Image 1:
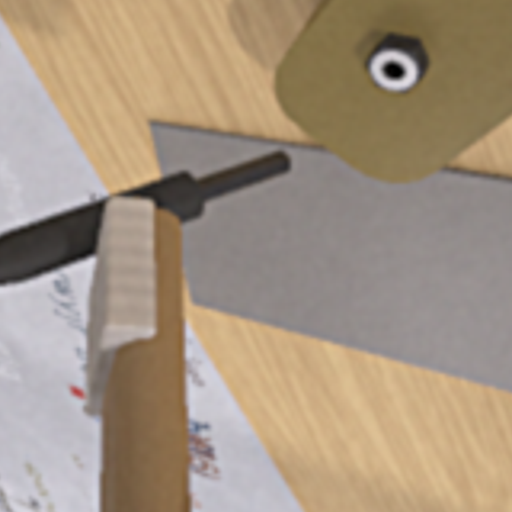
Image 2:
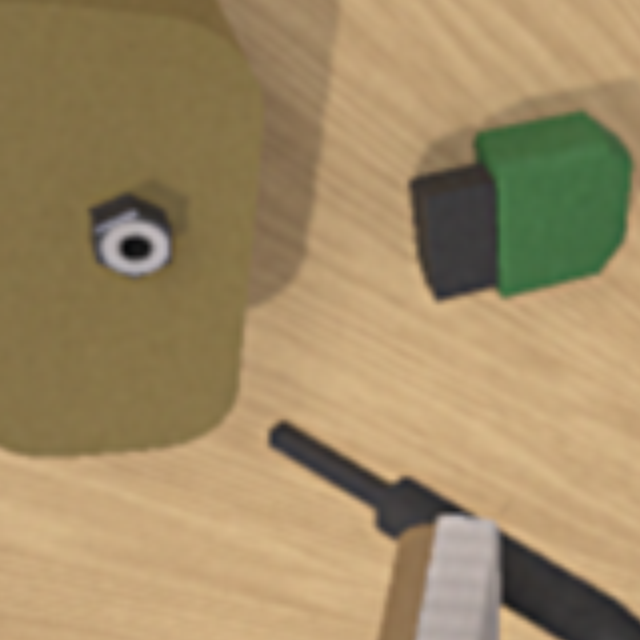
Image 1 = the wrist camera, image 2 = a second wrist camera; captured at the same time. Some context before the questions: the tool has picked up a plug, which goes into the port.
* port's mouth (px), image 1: [393, 70]
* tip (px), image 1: [285, 160]
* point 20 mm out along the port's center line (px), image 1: [357, 139]
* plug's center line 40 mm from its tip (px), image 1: [59, 241]
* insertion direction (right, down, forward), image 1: [0.50, -0.67, 0.55]
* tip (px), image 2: [275, 432]
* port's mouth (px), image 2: [135, 248]
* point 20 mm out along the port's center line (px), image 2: [171, 350]
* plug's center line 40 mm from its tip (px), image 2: [548, 596]
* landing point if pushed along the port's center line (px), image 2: [204, 252]
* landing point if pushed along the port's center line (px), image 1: [357, 39]

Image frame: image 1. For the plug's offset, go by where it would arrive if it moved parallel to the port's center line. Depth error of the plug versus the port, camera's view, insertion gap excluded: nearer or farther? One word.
nearer

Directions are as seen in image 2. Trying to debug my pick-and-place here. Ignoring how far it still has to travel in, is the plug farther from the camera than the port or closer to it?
Farther
